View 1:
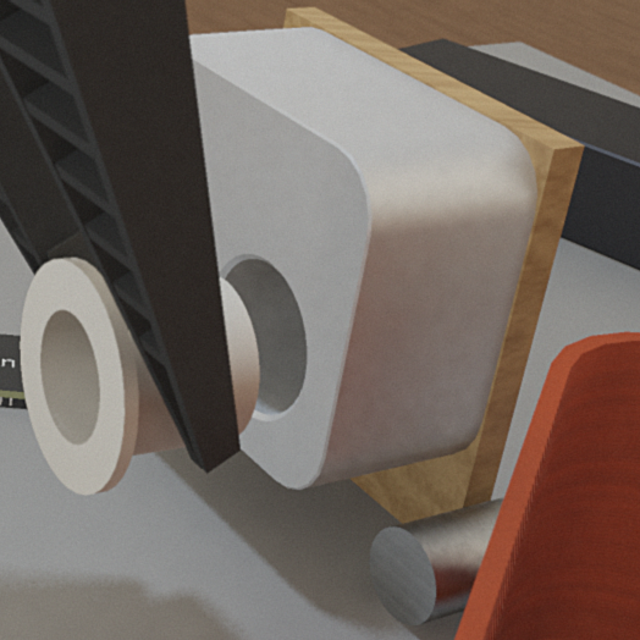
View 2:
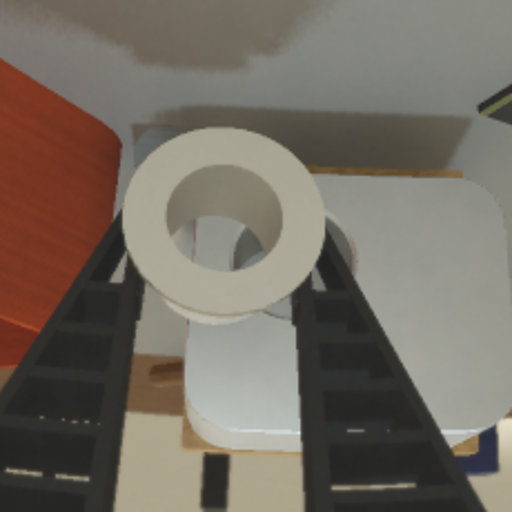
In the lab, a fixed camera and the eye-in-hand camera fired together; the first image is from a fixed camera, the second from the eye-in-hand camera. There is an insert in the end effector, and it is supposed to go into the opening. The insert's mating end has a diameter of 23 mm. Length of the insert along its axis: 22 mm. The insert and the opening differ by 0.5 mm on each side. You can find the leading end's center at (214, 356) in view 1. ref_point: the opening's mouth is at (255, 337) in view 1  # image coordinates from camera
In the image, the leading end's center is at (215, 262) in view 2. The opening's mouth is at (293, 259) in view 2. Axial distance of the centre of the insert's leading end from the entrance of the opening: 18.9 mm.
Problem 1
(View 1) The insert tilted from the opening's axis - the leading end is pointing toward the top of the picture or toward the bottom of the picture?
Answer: down

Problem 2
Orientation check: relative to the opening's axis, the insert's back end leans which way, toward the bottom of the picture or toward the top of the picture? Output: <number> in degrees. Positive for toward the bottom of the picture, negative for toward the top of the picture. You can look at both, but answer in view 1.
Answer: -1.9

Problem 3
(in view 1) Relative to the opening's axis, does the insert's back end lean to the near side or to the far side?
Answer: far side

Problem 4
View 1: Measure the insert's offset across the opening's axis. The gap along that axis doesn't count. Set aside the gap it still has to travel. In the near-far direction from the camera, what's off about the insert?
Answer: It's too near the camera.

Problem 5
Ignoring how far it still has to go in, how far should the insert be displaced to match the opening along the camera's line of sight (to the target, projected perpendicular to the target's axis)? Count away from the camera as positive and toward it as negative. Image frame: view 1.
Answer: +17.1 mm
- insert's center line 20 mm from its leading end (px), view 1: (83, 375)
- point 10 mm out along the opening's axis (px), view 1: (200, 347)
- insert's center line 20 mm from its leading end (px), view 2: (223, 221)
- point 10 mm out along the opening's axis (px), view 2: (298, 242)
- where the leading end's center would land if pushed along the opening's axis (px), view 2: (214, 292)
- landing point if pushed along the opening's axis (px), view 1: (324, 337)
